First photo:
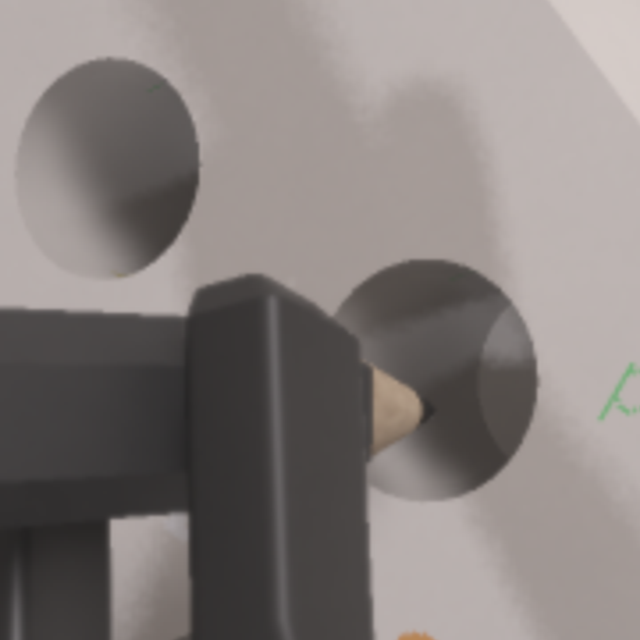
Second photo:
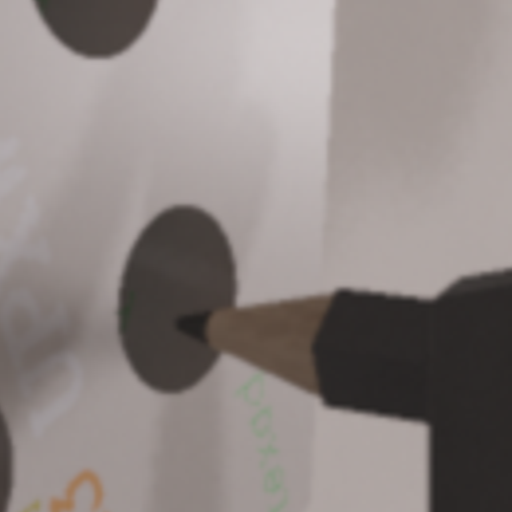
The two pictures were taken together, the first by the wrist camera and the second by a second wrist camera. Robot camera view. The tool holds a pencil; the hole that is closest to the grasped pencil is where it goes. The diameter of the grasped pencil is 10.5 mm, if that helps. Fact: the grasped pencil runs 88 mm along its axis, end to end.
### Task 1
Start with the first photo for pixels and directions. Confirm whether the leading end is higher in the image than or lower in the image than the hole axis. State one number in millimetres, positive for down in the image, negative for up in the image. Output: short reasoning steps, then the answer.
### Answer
Leading end at [427, 410], hole at [423, 380]
Gap along the axis ≈ 0.5 mm
Pushed straight in, it lands at [430, 410]
Its miss has a component of 29.5 px down in the image
Scale that way ≈ 15.82 px/mm
Offset = 29.5 / 15.82 = 1.9 mm
Answer: +1.9
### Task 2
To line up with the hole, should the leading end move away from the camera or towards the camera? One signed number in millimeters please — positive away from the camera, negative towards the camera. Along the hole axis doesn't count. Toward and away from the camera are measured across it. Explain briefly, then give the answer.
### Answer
The first photo: leading end at [427, 410], hole at [423, 380]
The second photo: leading end at [178, 323], hole at [180, 299]
Let g be the gap along the axis, d the offset away from the first photo's camera, and s the offset downward in the first photo
s ≈ 1.9 mm
In the first photo it looks -0.2 mm out along the axis: 0.44 g + 0.9 d - 0.01 s = -0.2
In the second photo it looks 0.1 mm out along the axis: 0.79 g - 0.55 d - 0.27 s = 0.1
Solving: g = 0.5 mm, d = -0.4 mm
Answer: +0.4
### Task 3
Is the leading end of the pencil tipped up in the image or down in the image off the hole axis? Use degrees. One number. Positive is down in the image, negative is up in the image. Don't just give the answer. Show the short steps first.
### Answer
Leading end at [427, 410]
30 mm back along its center line: [173, 415]
If it were straight, that would be at [173, 414]
The difference has a component of 0.4 px down in the image
At about 19.04 px/mm, that's 0.4 / 19.04 = 0.0 mm
Its tail end leans asin(0.0 / 30) = 0° that way
Answer: 0
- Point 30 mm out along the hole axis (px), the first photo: [170, 379]
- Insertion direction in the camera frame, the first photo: [0.58, -0.01, 0.81]
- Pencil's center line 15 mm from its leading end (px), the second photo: [335, 346]
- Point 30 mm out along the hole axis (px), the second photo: [510, 345]
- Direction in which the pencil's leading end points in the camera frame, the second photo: [-0.87, -0.13, 0.47]
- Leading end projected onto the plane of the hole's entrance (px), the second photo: [173, 322]
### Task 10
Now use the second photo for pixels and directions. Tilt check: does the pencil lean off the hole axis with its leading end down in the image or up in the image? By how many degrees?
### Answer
0°
